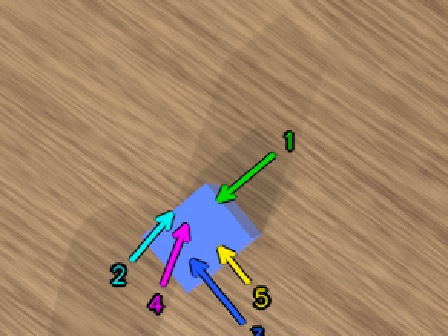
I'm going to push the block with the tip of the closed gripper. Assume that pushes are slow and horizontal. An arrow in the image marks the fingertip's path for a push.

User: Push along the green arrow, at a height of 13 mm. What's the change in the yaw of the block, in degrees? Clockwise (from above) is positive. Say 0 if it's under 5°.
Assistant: -15
